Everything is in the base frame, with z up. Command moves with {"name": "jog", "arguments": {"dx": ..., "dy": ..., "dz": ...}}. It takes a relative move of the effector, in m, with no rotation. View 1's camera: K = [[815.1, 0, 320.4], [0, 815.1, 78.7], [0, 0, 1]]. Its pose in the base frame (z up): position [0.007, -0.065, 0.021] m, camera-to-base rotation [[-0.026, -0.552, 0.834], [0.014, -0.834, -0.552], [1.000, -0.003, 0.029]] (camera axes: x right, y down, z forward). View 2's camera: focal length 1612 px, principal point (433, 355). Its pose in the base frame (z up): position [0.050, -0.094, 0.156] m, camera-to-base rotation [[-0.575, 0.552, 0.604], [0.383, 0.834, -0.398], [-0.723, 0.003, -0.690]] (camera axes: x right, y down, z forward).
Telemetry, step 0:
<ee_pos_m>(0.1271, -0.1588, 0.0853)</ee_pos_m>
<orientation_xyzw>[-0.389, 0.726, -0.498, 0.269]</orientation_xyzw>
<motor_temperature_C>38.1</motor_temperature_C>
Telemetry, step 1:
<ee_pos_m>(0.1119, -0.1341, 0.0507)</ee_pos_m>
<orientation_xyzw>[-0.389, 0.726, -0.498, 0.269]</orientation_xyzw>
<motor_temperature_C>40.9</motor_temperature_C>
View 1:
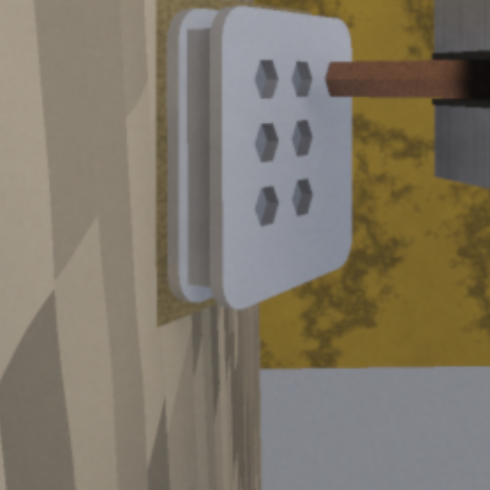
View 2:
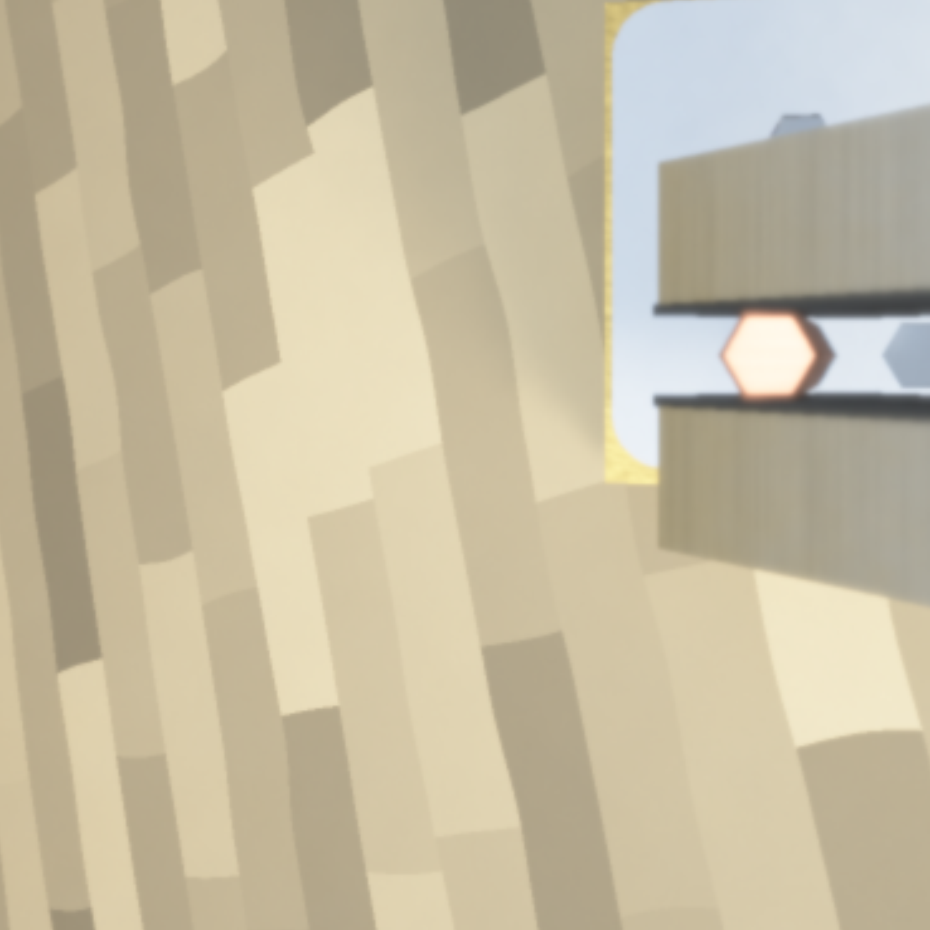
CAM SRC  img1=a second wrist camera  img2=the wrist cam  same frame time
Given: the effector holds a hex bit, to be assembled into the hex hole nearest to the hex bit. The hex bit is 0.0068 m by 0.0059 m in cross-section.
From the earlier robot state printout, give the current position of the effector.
(0.1119, -0.1341, 0.0507)
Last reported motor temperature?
40.9 C
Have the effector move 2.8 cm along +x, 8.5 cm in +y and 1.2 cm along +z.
{"name": "jog", "arguments": {"dx": 0.0280, "dy": 0.0850, "dz": 0.0120}}
